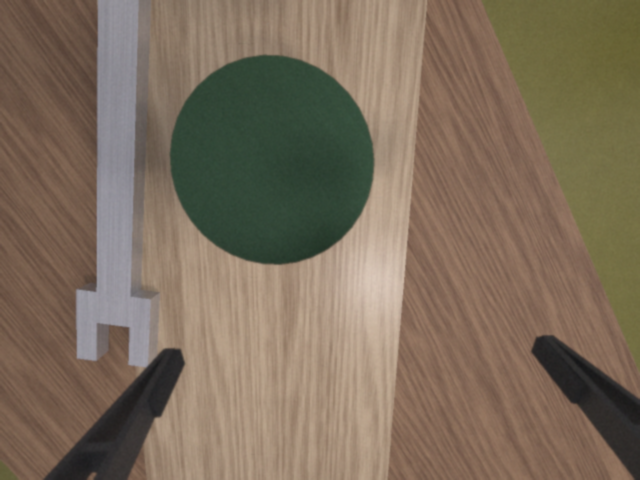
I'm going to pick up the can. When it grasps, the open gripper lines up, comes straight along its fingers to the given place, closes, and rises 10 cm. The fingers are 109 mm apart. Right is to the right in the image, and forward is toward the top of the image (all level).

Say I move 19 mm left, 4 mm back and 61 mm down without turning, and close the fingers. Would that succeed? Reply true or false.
false

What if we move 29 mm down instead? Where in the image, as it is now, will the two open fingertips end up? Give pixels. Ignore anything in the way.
[213, 315] and [485, 306]

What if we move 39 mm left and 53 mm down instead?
[148, 293] and [377, 285]
